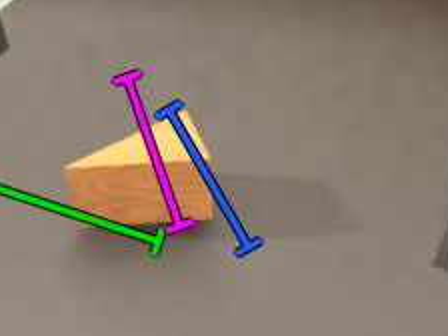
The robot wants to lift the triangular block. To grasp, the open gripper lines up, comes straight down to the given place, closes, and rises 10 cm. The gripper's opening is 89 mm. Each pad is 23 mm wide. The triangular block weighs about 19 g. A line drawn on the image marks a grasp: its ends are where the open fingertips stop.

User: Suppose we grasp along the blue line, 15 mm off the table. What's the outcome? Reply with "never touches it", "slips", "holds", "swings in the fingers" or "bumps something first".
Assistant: holds
